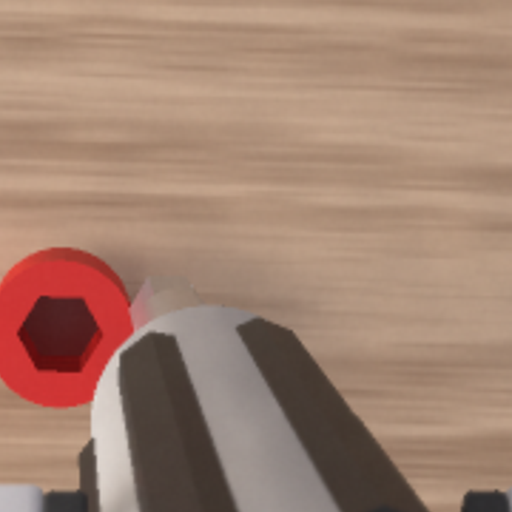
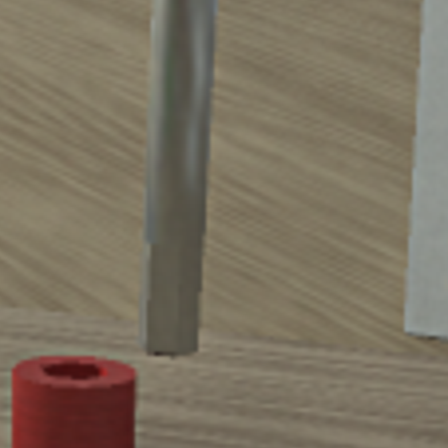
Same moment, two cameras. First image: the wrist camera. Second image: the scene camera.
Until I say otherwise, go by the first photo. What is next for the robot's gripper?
Shift the held driver 8 mm left and 2 mm down in the image. Then slide it straight in.
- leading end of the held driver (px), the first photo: (166,308)
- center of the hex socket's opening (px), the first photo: (60,334)
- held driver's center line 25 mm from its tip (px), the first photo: (189,368)
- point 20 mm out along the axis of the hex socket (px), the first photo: (55,387)
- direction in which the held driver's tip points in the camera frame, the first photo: [-0.02, -0.03, 1.00]
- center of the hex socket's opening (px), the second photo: (74,370)
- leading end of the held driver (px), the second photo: (167,350)
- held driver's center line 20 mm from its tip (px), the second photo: (178,126)
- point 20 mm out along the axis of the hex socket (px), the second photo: (79,147)
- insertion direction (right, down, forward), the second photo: [-0.06, 0.92, 0.39]
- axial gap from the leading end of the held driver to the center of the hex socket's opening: 2 mm
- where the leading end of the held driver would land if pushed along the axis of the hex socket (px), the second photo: (166,374)
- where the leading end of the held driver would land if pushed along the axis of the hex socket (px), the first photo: (165,303)
